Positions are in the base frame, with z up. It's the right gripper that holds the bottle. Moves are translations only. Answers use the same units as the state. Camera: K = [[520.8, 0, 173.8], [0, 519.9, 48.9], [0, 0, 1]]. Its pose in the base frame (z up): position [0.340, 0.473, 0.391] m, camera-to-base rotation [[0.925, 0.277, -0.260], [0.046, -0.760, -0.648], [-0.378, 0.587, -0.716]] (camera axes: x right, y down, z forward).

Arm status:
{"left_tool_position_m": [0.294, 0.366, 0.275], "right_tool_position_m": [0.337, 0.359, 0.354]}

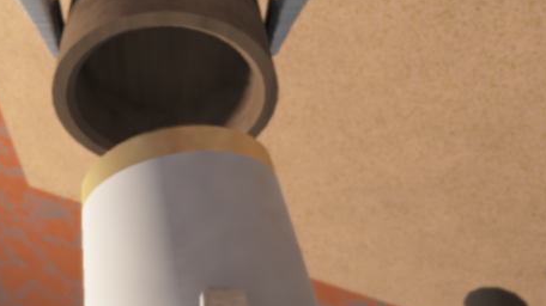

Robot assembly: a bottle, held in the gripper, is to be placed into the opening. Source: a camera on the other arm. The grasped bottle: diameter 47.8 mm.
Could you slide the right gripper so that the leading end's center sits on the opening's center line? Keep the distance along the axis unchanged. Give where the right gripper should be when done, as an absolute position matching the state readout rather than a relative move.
[0.334, 0.366, 0.355]
